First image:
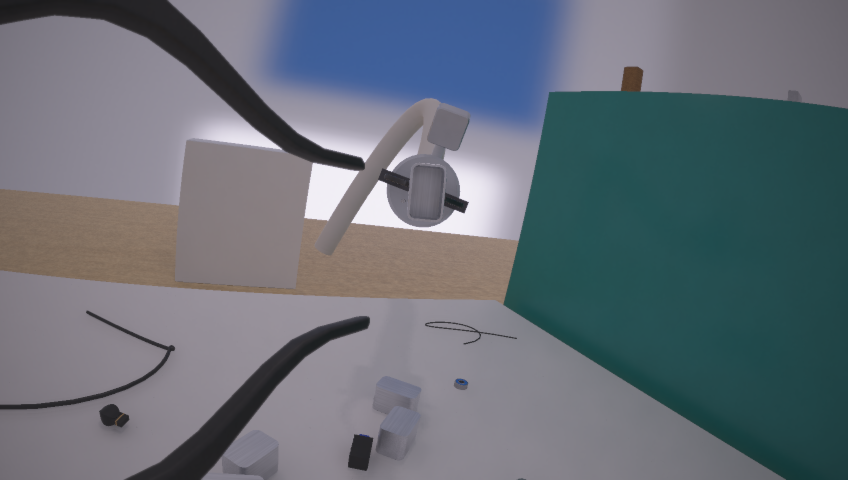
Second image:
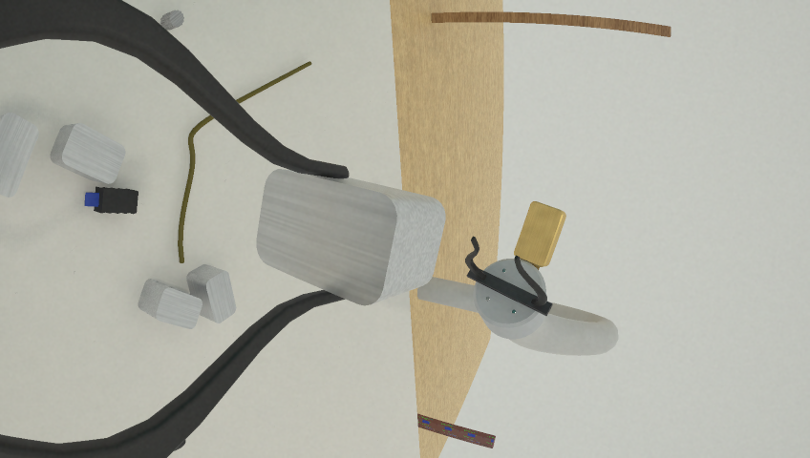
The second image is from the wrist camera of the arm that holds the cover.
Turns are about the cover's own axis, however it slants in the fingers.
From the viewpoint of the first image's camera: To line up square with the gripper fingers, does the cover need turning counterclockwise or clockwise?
clockwise
